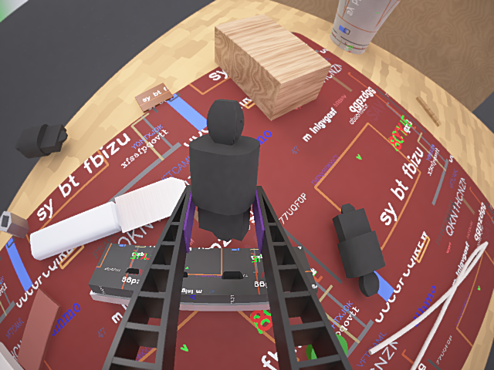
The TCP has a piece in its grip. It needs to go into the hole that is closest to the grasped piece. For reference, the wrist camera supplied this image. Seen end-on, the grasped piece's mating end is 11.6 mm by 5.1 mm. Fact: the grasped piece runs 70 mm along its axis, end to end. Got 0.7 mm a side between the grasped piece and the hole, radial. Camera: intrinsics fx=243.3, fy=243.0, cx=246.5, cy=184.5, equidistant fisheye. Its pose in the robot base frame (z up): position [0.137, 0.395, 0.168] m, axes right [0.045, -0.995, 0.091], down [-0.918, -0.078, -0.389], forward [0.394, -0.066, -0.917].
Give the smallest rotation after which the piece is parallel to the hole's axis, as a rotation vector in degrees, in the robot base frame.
[0, 0, 0]

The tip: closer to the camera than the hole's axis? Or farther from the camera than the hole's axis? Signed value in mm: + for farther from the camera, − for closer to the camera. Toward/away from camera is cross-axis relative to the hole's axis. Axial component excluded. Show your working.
Tip at (223, 239), hole at (232, 275)
Gap along the axis ≈ 26.9 mm
Pushed straight in, it lands at (224, 272)
Its miss has a component of 2.7 px farther from the camera
Scale that way ≈ 1.26 px/mm
Offset = 2.7 / 1.26 = 2.1 mm
Answer: 2.1

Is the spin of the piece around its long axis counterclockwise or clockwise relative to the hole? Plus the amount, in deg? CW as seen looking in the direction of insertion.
Clockwise, 25°

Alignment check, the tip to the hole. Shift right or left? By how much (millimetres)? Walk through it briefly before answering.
Tip at (223, 239), hole at (232, 275)
Gap along the axis ≈ 26.9 mm
Pushed straight in, it lands at (224, 272)
Its miss has a component of 8.2 px left
Scale that way ≈ 1.69 px/mm
Offset = 8.2 / 1.69 = 4.9 mm
Answer: Right, 4.9 mm

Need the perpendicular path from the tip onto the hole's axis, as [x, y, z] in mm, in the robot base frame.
[-1.4, -4.9, 1.4]

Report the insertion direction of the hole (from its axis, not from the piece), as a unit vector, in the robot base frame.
[-0.62, -0.04, -0.78]
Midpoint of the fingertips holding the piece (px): (223, 196)
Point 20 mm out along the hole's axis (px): (233, 251)
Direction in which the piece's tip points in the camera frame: [-0.06, 0.88, 0.47]
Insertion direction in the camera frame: [-0.06, 0.88, 0.47]
